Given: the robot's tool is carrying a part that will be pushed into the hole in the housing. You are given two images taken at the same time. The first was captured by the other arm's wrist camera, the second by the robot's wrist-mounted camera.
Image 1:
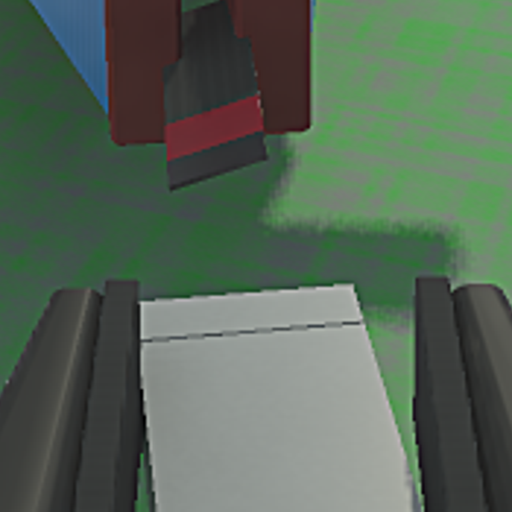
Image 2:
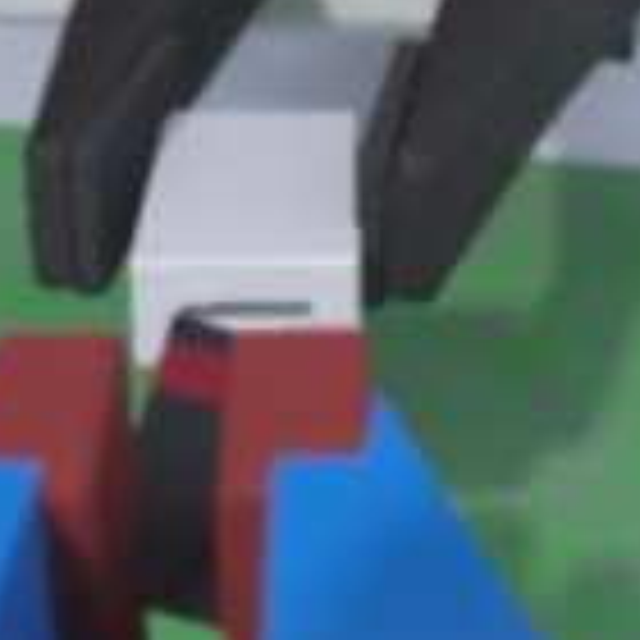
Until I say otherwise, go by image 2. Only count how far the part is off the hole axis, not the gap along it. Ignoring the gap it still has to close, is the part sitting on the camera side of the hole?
Yes
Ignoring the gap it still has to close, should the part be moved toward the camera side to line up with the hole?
No
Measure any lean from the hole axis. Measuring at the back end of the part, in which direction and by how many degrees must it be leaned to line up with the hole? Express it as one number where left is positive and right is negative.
-3°
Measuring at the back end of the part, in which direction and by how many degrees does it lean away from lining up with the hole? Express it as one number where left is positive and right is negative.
+3°
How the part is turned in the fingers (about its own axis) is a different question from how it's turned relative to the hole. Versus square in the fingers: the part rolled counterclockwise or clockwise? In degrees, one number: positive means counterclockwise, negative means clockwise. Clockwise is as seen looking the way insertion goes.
-18
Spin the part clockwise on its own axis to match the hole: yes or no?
No
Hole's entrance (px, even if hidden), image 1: [243, 338]
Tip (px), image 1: [218, 172]
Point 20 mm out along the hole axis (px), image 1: [214, 198]
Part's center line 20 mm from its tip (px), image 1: [206, 59]
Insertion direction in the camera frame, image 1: [0.12, 0.32, -0.94]
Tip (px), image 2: [236, 334]
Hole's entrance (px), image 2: [246, 313]
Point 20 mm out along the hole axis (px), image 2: [234, 451]
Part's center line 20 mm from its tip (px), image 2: [200, 497]
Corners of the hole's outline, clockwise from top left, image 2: [182, 307], [309, 305], [310, 320], [182, 322]
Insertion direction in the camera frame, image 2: [-0.12, -0.45, 0.88]
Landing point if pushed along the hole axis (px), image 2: [246, 243]
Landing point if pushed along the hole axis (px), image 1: [240, 275]
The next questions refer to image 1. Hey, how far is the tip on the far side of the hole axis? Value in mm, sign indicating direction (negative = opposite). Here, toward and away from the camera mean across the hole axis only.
-5
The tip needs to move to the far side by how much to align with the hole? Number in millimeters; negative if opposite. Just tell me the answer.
5
